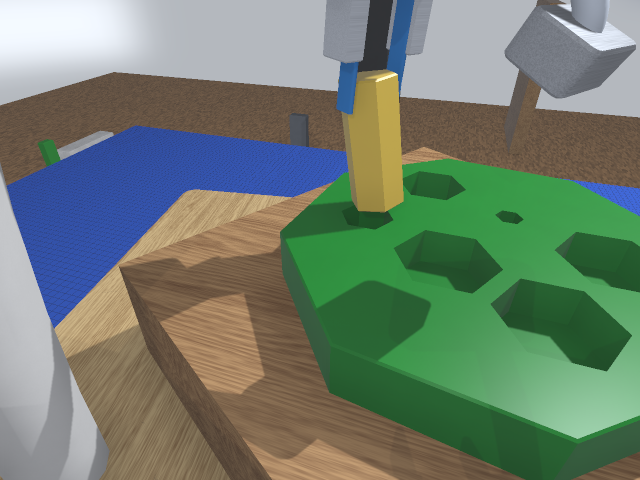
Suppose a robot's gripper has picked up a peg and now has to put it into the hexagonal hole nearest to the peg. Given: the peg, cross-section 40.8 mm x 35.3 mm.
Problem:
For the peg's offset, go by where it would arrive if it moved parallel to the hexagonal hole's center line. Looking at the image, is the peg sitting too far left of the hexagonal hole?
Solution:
No
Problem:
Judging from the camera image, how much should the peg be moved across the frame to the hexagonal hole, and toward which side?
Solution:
6.8 mm toward the left
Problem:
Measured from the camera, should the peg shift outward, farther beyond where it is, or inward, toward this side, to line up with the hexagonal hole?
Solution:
Inward
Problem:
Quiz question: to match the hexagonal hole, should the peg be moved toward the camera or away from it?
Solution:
Toward it
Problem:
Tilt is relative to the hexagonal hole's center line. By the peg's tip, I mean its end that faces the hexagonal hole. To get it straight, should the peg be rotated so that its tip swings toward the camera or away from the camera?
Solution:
Away from the camera
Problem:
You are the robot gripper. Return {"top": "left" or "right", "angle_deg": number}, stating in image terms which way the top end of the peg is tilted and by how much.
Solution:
{"top": "left", "angle_deg": 9}
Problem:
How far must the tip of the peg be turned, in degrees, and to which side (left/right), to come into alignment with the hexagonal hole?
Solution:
9 degrees, left
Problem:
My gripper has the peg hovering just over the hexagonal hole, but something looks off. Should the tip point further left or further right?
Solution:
Further left.
